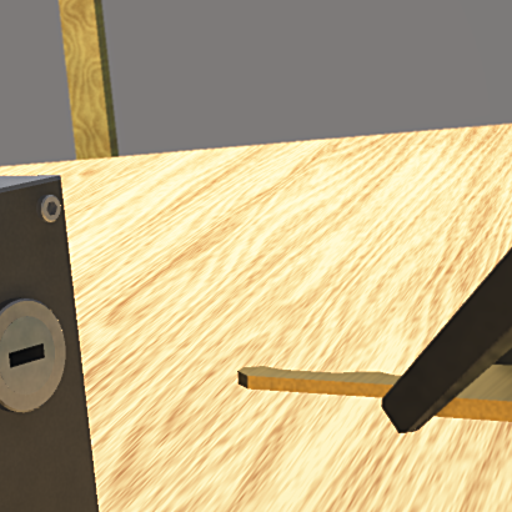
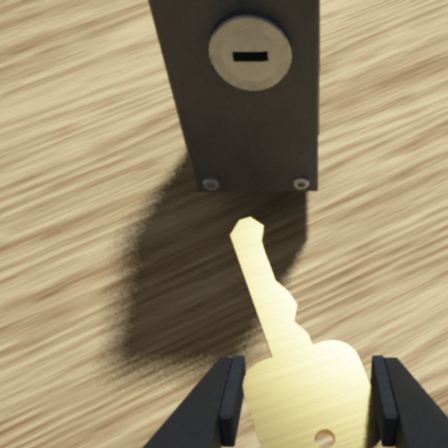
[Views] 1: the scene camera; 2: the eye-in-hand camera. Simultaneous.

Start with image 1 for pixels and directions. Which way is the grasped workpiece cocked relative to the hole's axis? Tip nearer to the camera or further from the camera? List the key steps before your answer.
If it were straight, the grasped workpiece would be seen about 49° from end-on
It's seen about 68° from end-on
Its rear end leans 68 - 49 = 19° further from the camera, so its tip points nearer to the camera
Answer: nearer
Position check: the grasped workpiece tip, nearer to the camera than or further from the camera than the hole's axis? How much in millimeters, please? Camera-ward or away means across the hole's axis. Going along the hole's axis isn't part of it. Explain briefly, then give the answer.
Image 1: tip at (240, 375), hole at (26, 355)
Image 2: tip at (245, 221), hole at (250, 56)
Let g be the gap along the axis, d the offset away from image 1's camera, and s the offset downward in image 1
s ≈ 1.0 mm
In image 1 it looks 36.4 mm out along the axis: 0.69 g + 0.72 d = 36.4
In image 2 it looks 1.0 mm across the axis (right is positive): 0.99 d - 0.11 s = 1.0
Solving: g = 51.6 mm, d = 1.1 mm
Answer: further, 1.1 mm
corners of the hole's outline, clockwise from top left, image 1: (8, 353), (43, 343), (44, 357), (9, 368)
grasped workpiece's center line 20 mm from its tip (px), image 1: (351, 382)
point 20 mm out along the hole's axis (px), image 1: (104, 360)
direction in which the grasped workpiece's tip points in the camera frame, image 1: [-0.92, -0.02, 0.39]
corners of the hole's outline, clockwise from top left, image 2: (232, 51), (267, 51), (268, 61), (233, 61)
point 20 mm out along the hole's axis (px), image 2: (247, 113)
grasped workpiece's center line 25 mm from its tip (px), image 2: (280, 318)
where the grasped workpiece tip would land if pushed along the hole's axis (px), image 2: (254, 60)
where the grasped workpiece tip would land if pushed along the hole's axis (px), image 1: (30, 361)
